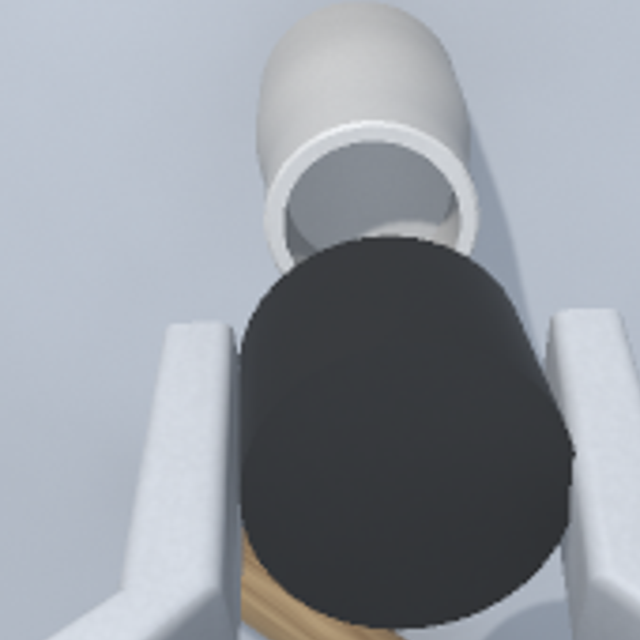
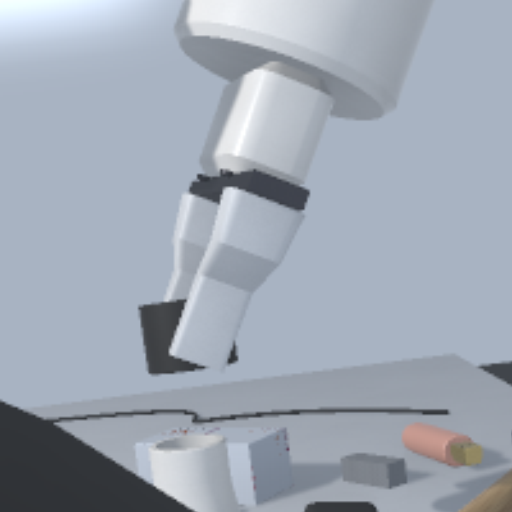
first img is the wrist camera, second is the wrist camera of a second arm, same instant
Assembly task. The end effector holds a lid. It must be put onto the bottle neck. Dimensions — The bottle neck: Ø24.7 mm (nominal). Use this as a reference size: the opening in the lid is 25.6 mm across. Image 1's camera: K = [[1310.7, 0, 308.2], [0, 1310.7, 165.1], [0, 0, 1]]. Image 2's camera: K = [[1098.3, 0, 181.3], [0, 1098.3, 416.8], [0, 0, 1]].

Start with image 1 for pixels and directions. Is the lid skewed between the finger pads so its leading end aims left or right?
Left
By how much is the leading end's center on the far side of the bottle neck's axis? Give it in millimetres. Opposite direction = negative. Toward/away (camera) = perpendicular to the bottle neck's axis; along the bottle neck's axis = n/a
5.0
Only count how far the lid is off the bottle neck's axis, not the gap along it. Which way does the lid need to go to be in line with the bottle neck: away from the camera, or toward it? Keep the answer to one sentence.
It needs to go toward the camera.
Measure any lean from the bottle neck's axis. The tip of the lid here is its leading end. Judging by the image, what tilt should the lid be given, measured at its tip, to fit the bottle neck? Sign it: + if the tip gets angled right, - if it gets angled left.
3°
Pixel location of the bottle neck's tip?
[371, 224]
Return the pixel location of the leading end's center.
[382, 366]
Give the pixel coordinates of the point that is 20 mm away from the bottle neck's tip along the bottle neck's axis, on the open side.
[380, 305]
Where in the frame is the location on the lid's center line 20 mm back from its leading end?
[407, 484]
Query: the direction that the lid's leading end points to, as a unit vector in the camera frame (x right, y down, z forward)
[-0.05, -0.36, 0.93]
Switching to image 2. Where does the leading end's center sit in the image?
[193, 367]
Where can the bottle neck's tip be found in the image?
[187, 442]
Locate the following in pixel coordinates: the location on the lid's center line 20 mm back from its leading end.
[184, 303]
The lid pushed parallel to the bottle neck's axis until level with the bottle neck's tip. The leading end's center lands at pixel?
[202, 439]
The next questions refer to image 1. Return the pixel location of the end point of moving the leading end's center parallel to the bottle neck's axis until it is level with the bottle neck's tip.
[372, 264]
